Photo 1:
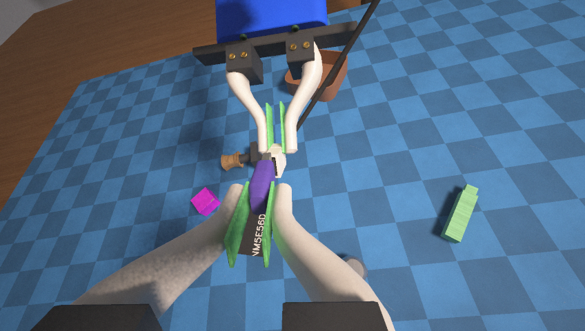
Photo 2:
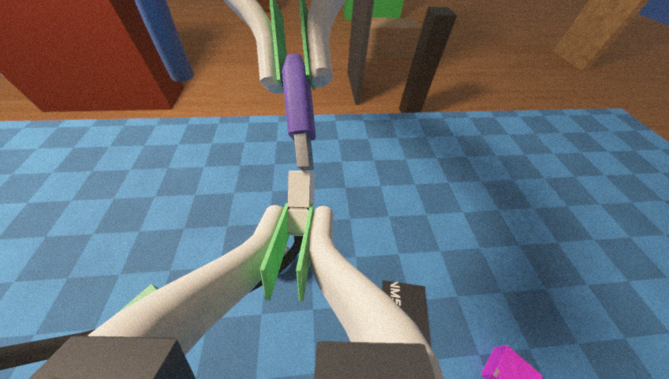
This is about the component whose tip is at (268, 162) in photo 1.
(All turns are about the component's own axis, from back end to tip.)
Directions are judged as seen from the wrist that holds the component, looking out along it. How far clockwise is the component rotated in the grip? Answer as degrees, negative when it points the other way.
-4

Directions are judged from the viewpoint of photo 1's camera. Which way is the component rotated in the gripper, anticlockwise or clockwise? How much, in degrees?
4° anticlockwise

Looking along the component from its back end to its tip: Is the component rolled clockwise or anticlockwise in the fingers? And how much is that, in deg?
4° anticlockwise

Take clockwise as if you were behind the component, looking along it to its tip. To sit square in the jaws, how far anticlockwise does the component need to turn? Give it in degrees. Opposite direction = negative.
-4
